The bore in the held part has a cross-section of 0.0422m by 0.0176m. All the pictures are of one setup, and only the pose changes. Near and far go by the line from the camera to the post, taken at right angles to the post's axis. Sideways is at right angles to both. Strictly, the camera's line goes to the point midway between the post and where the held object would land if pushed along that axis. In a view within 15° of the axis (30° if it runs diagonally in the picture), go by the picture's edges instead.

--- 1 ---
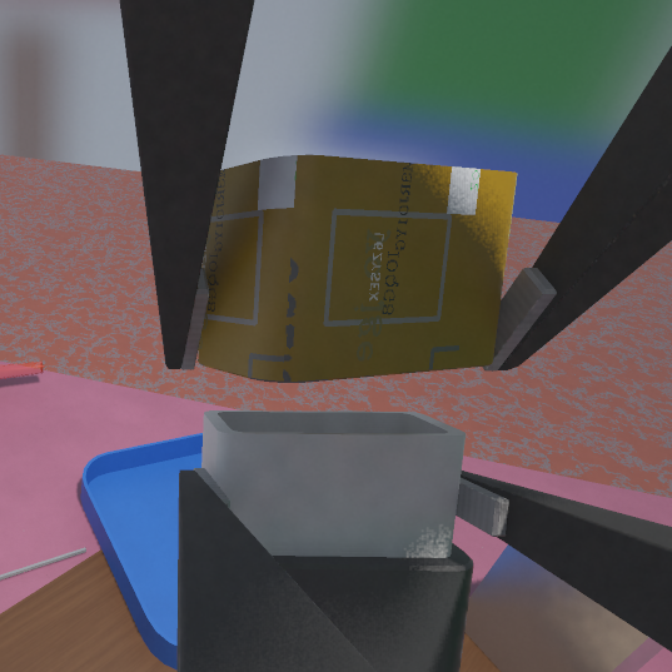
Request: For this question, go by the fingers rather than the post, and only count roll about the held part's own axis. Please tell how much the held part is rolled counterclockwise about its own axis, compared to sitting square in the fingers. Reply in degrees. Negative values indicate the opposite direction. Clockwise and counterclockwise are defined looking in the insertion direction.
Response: 23

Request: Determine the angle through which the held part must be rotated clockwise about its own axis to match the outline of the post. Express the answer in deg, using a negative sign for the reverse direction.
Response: 23

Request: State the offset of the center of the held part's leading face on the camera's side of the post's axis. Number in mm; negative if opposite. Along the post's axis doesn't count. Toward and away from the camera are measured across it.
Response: 4.5

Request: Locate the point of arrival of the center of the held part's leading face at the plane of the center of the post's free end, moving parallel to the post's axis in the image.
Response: (338, 429)

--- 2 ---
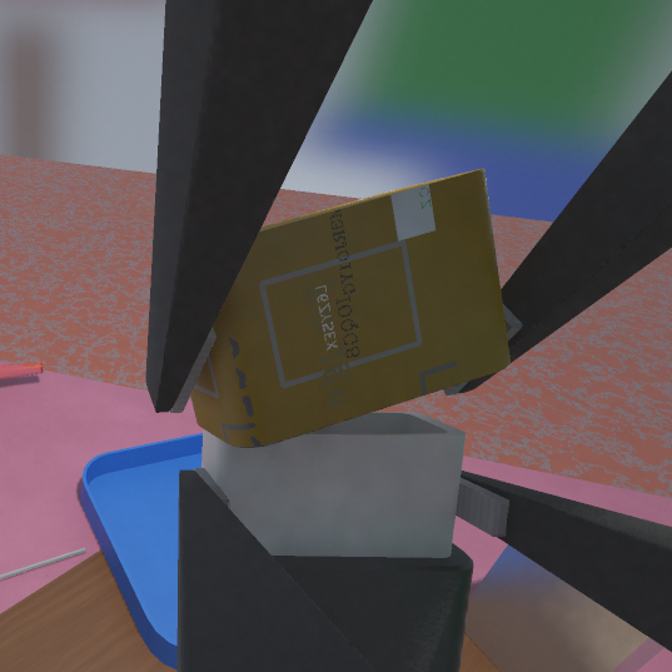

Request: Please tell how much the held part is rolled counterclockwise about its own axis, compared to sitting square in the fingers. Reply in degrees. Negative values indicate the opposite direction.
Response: -5

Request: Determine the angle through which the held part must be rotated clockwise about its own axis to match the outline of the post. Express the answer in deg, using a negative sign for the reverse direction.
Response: 11

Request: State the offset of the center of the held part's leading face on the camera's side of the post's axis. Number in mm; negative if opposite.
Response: 5.5

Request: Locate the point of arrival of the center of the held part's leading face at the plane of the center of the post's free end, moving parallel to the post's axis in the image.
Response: (341, 431)

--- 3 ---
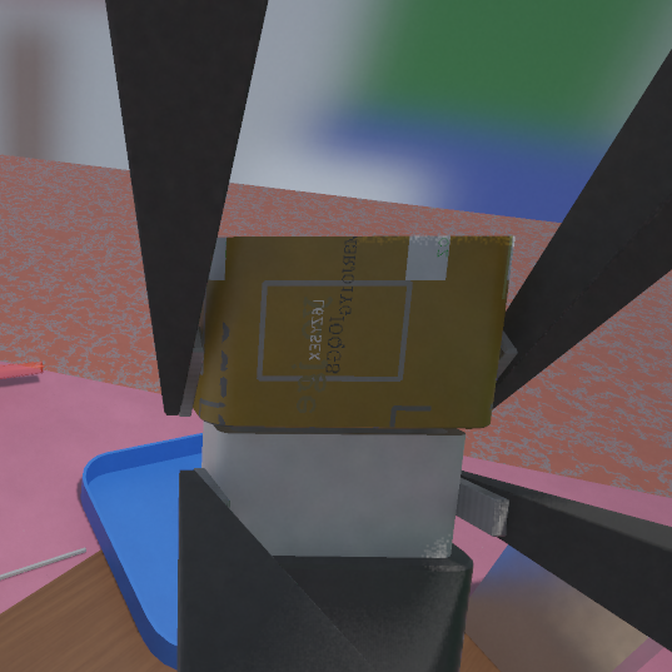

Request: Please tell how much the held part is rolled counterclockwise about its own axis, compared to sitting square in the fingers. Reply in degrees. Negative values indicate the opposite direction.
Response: 0

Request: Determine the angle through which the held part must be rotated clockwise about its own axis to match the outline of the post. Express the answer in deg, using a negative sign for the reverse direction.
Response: 0

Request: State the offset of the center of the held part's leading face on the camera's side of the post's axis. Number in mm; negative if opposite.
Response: 0.0

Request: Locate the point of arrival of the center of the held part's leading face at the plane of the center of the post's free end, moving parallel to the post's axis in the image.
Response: (325, 421)

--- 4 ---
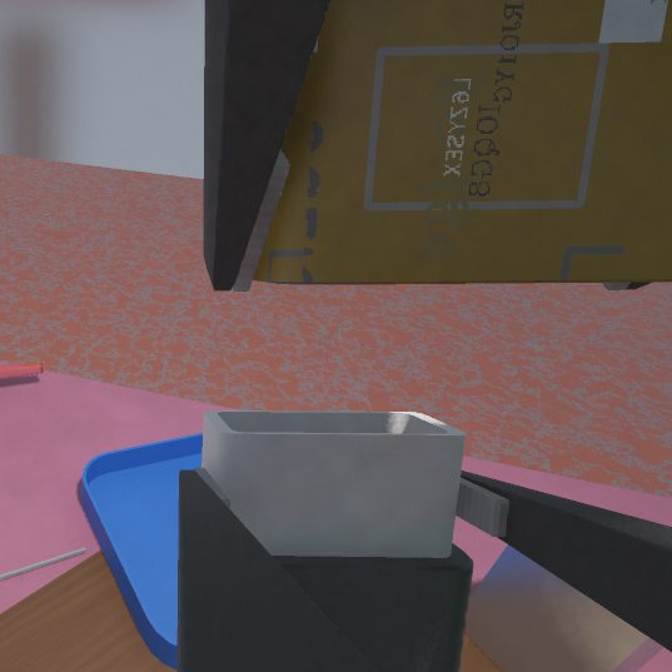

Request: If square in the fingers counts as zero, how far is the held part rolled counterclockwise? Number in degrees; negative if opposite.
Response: -4

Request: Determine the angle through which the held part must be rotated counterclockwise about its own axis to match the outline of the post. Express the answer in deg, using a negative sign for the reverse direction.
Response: 0

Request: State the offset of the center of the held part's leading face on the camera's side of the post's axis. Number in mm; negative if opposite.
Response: 22.6

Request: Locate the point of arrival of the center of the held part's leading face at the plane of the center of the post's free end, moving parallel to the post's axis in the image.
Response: (422, 474)
